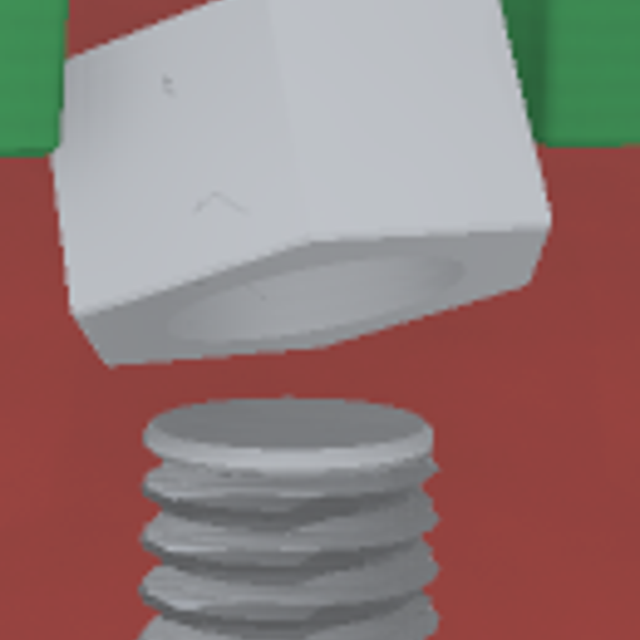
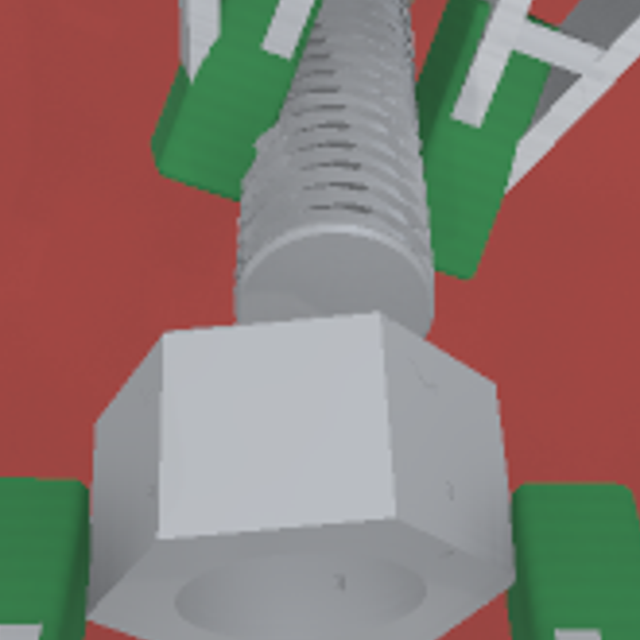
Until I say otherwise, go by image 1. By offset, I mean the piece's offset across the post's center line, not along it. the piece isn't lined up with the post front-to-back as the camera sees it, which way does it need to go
forward, toward the camera
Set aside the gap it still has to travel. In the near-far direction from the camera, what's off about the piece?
It's too far from the camera.
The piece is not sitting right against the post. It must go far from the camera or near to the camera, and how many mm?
Near to the camera, by 4.2 mm.
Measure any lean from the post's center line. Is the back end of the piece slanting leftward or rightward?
It slants leftward.
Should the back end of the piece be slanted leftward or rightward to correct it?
It should be slanted rightward.
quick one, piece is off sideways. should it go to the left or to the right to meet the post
to the left
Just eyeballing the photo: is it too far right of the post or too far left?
It's too far right.
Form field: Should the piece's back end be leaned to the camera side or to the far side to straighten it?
The back end should be leaned 19° to the camera side.
